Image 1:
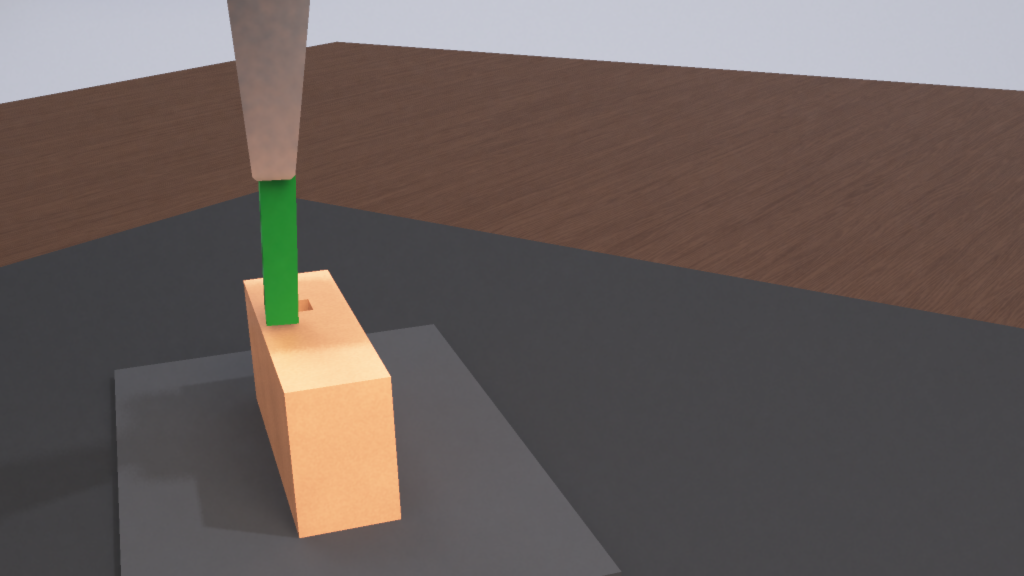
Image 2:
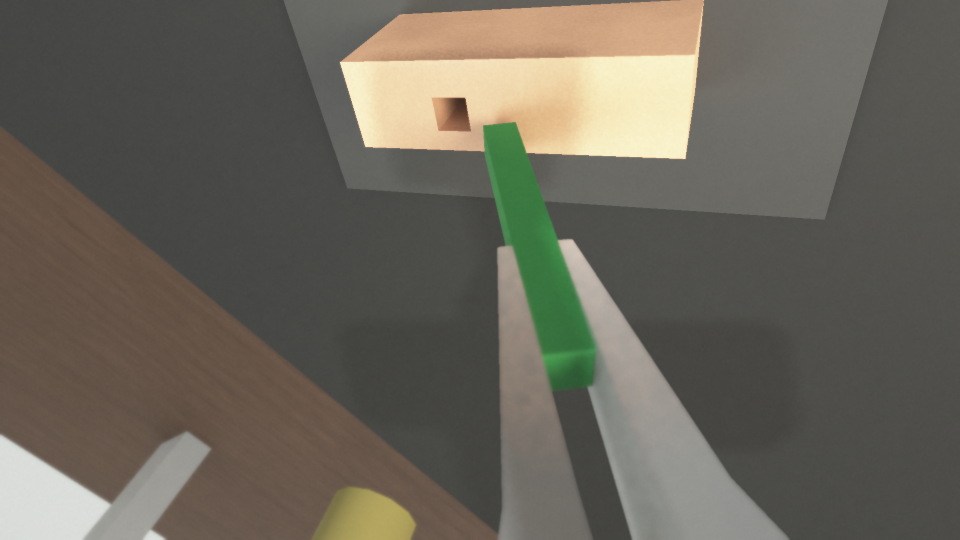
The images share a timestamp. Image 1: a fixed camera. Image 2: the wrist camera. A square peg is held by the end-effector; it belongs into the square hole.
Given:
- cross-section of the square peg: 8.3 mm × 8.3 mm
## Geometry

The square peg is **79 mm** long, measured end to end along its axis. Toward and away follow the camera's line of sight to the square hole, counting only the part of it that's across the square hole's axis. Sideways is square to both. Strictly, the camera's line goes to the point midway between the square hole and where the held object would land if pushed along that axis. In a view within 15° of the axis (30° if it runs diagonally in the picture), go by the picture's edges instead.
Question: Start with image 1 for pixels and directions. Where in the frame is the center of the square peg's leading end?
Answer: (281, 315)
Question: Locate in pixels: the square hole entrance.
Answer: (293, 306)
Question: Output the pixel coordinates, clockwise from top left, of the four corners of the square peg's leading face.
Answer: (266, 306), (294, 304), (296, 323), (268, 326)
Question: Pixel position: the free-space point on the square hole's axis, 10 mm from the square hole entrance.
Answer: (290, 272)
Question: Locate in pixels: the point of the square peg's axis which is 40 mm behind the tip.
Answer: (277, 195)
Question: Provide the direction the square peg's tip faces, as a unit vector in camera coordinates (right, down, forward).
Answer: [-0.10, 0.73, 0.67]
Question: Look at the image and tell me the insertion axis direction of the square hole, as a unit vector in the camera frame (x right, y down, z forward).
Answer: [0.04, 0.95, 0.32]
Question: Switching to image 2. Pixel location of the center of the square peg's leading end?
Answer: (499, 138)
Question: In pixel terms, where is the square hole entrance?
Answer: (451, 114)
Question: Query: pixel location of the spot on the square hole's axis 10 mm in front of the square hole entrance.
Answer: (437, 132)
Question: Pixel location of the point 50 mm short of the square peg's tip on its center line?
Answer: (533, 256)
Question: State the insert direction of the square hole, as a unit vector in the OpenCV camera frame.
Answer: [0.32, -0.64, 0.70]
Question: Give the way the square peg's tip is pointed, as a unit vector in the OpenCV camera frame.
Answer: [-0.10, -0.62, 0.78]
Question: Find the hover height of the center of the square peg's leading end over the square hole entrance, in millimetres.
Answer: 2.9 mm
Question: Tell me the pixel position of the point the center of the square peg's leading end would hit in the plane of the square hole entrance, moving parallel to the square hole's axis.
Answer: (503, 132)
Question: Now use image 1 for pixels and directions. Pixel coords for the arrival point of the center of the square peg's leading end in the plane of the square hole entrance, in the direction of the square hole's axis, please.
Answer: (282, 325)
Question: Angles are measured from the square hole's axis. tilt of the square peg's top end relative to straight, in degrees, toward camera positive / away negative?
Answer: +25°
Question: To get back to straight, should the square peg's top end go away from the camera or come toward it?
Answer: Away
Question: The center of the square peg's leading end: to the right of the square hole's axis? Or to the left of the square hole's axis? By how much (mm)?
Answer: Left, 3.4 mm
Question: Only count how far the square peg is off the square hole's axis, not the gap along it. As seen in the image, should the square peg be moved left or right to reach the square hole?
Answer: Right
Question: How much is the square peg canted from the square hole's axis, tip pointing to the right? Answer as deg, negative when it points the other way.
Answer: -3
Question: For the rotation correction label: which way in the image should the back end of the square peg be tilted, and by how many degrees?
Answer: Left, 3°
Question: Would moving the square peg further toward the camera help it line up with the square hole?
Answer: No
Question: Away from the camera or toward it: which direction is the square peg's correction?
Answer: Away from the camera.
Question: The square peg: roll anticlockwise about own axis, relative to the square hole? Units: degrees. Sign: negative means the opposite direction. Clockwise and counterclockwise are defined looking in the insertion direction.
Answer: -5
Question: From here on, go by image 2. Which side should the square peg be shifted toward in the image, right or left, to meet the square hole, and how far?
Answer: Left, 13.5 mm
